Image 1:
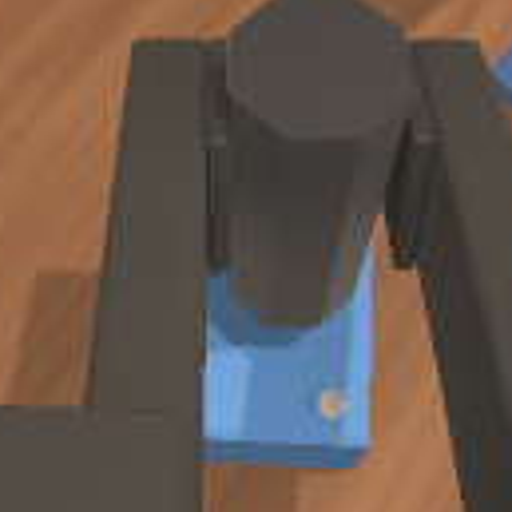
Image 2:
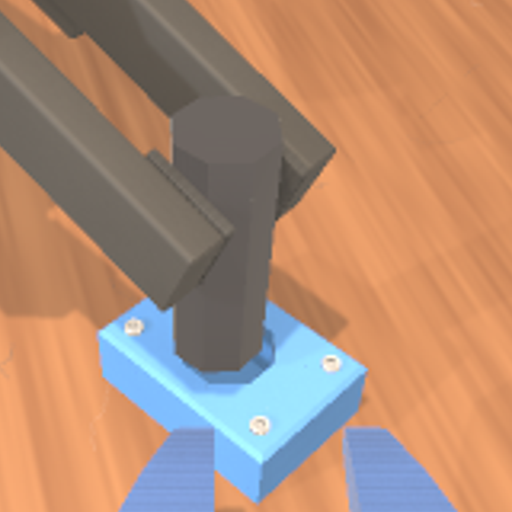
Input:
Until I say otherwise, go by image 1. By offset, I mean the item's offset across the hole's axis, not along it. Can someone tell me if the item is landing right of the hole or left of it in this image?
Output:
It's landing right of it.
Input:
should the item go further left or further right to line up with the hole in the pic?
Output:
further left
